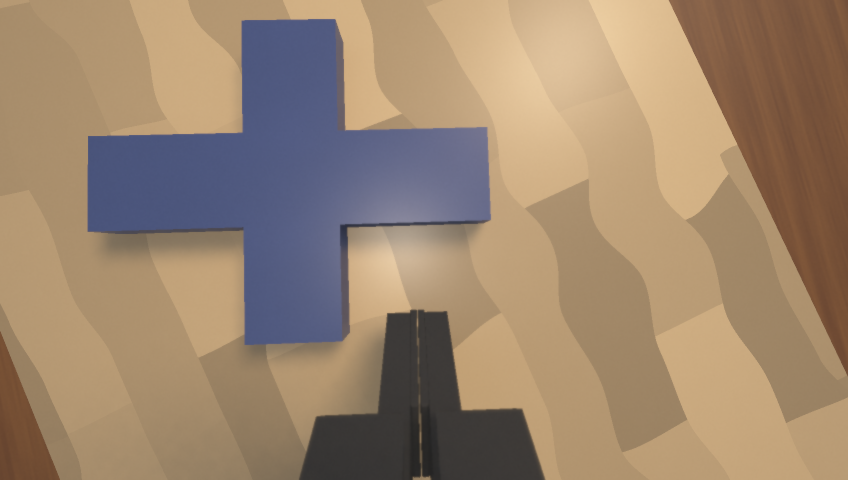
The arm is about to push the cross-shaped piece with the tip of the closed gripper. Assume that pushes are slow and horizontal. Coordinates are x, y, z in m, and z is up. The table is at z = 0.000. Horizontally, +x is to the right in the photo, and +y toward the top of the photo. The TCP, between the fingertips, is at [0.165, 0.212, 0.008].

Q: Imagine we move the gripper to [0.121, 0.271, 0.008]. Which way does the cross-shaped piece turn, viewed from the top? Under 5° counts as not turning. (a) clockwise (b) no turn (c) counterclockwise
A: b

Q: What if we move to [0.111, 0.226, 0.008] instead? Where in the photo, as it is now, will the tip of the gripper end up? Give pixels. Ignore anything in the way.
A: [229, 294]

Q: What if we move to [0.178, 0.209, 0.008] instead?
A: [462, 353]

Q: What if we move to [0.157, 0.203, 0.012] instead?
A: [388, 379]
